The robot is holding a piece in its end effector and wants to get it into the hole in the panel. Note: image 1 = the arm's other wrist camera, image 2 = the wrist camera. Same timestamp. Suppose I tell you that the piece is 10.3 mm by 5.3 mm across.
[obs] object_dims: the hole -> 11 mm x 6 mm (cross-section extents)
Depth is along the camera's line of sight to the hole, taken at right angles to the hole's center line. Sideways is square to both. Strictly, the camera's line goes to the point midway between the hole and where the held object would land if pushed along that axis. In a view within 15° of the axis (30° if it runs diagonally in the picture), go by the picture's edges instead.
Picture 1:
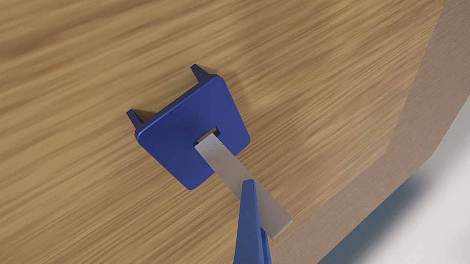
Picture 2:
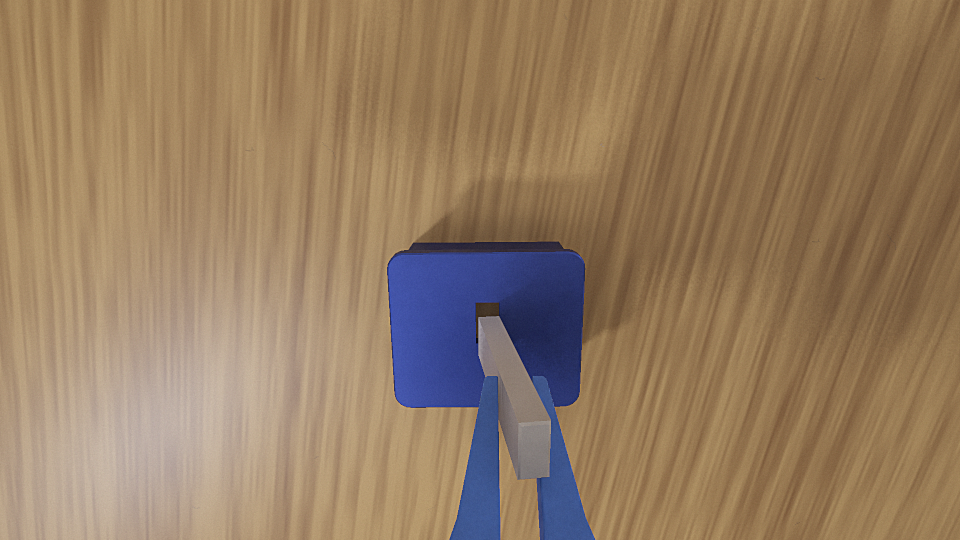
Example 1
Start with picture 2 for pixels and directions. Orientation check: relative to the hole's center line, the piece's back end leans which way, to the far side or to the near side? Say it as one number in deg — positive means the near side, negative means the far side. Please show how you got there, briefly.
Tip at x=488, y=335
50 mm back along its center line: x=533, y=448
If it were straight, that would be at x=490, y=452
The difference has a component of 2.2 px to the near side
At about 5.47 px/mm, that's 2.2 / 5.47 = 0.4 mm
Its back end leans asin(0.4 / 50) = 0° that way
=> 0
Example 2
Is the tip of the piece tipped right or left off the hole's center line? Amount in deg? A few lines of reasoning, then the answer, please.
Tip at x=488, y=335
50 mm back along its center line: x=533, y=448
If it were straight, that would be at x=490, y=452
The difference has a component of 43.3 px right
At about 6.24 px/mm, that's 43.3 / 6.24 = 6.9 mm
Its back end leans asin(6.9 / 50) = 8° that way, so its tip points left
=> left, 8°
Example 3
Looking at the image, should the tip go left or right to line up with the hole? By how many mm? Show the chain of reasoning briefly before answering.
Tip at x=488, y=335, hole at x=487, y=323
Gap along the axis ≈ 0.5 mm
Pushed straight in, it lands at x=488, y=334
Its miss has a component of 0.6 px right
Scale that way ≈ 3.92 px/mm
Offset = 0.6 / 3.92 = 0.2 mm
=> left, 0.2 mm
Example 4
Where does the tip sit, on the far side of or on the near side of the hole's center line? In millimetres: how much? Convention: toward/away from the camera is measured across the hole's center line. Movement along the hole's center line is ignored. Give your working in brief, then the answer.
Picture 2: tip at x=488, y=335, hole at x=487, y=323
Picture 1: tip at x=204, y=141, hole at x=209, y=137
Let g be the gap along the axis, d the offset away from picture 2's camera, and s the offset to the right in picture 2
s ≈ 0.2 mm
In picture 2 it looks 3.0 mm out along the axis: 0.35 g + 0.94 d = 3.0
In picture 1 it looks 0.2 mm out along the axis: 0.72 g - 0.08 d + 0.69 s = 0.2
Solving: g = 0.4 mm, d = 3.0 mm
=> far side, 3.0 mm
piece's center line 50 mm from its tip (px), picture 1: x=280, y=227
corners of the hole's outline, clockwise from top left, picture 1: x=197, y=140, x=216, y=125, x=220, y=133, x=202, y=148
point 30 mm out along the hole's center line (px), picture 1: x=247, y=177
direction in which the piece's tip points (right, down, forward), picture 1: [-0.61, -0.59, 0.53]
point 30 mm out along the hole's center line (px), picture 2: x=488, y=376
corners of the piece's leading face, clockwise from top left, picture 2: x=479, y=318, x=497, y=317, x=496, y=351, x=479, y=352
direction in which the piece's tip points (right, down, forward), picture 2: [-0.14, -0.25, 0.96]
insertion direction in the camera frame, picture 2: [0.00, -0.26, 0.97]
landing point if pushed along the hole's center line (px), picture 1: x=204, y=141
